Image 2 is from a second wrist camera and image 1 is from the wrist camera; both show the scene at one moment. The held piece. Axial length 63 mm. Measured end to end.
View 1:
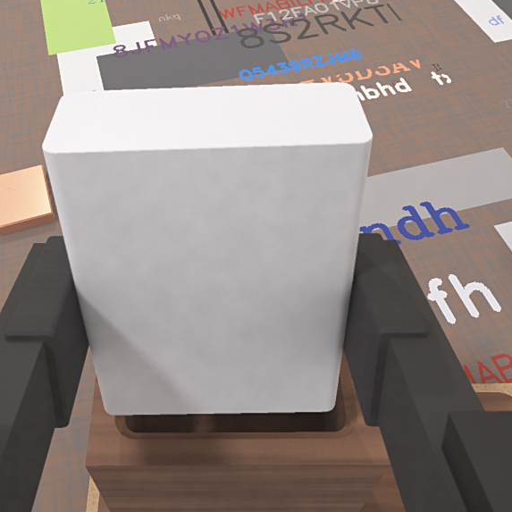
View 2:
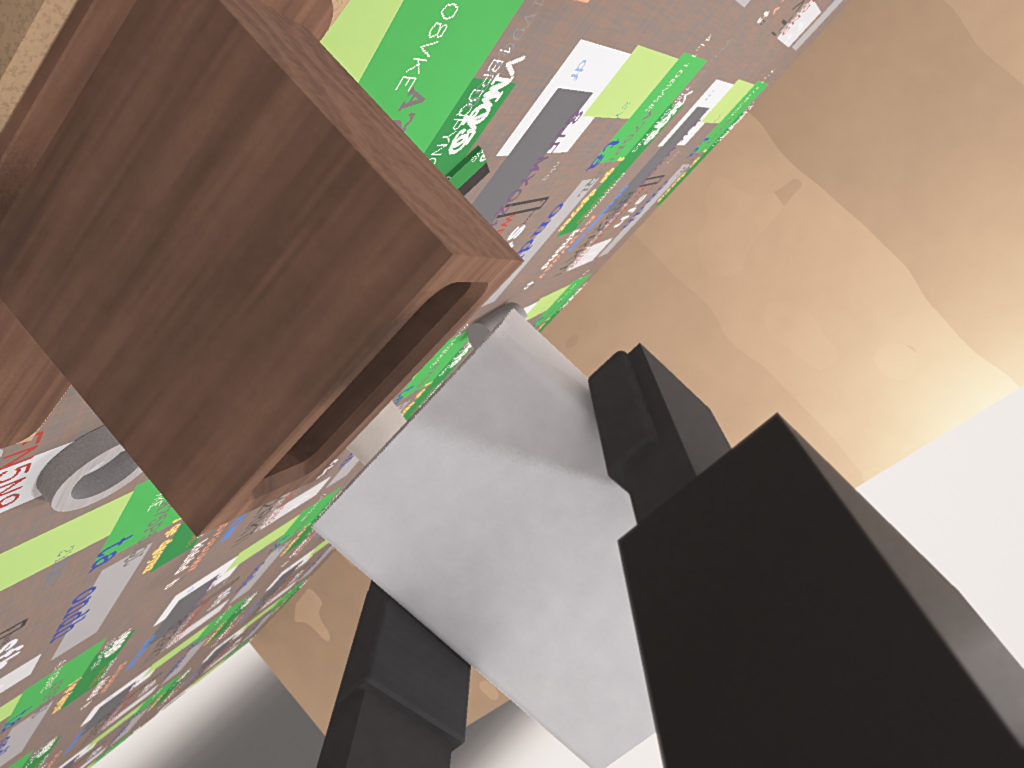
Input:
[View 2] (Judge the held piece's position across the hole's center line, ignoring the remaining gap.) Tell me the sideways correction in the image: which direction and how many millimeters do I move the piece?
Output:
Left, 2 mm
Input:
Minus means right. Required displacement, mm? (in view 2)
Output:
2 mm
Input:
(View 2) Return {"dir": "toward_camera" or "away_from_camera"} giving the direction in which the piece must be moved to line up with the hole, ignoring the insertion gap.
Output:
{"dir": "away_from_camera"}
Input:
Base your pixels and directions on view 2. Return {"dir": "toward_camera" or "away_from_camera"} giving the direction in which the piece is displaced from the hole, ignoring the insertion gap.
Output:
{"dir": "toward_camera"}
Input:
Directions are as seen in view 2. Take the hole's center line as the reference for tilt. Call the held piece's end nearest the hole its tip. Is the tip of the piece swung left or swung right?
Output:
It's swung left.
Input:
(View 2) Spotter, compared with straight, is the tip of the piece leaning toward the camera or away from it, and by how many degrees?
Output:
Toward the camera, 10°
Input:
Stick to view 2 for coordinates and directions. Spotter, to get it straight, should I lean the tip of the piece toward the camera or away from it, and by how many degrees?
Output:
Away from the camera, 10°
